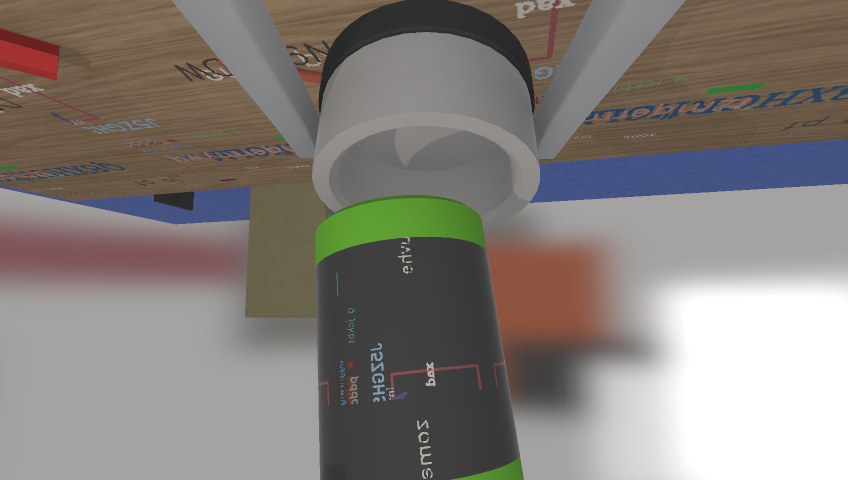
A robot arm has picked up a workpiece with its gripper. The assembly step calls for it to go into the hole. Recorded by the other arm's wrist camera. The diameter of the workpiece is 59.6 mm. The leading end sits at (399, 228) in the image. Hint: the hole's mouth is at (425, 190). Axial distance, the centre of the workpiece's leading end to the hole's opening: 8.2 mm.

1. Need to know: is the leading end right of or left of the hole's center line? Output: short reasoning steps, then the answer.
Leading end at (399, 228), hole at (425, 190)
Gap along the axis ≈ 8.2 mm
Pushed straight in, it lands at (400, 208)
Its miss has a component of 25.4 px left
Scale that way ≈ 2.79 px/mm
Offset = 25.4 / 2.79 = 9.1 mm
Final answer: Left
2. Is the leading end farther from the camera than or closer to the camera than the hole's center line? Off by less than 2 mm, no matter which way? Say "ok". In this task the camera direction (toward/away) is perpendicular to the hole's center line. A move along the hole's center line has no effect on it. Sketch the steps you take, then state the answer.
Leading end at (399, 228), hole at (425, 190)
Gap along the axis ≈ 8.2 mm
Pushed straight in, it lands at (400, 208)
Its miss has a component of 19.1 px farther from the camera
Scale that way ≈ 1.44 px/mm
Offset = 19.1 / 1.44 = 13.3 mm
Final answer: Farther
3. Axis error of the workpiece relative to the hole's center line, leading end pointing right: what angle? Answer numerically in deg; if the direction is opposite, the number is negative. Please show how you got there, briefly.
Leading end at (399, 228)
50 mm back along its center line: (412, 371)
If it were straight, that would be at (394, 371)
The difference has a component of 18.2 px right
At about 3.14 px/mm, that's 18.2 / 3.14 = 5.8 mm
Its tail end leans asin(5.8 / 50) = 7° that way, so its leading end points left
Final answer: -7
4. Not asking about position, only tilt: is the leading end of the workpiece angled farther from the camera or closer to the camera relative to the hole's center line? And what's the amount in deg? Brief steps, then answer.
If it were straight, the workpiece would be seen about 63° from end-on
It's seen about 69° from end-on
Its tail end leans 69 - 63 = 6° farther from the camera, so its leading end points closer to the camera
Final answer: 6° closer
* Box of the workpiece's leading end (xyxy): [321, 195, 475, 252]
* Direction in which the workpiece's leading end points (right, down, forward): [-0.10, -0.94, 0.33]
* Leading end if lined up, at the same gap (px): (425, 211)
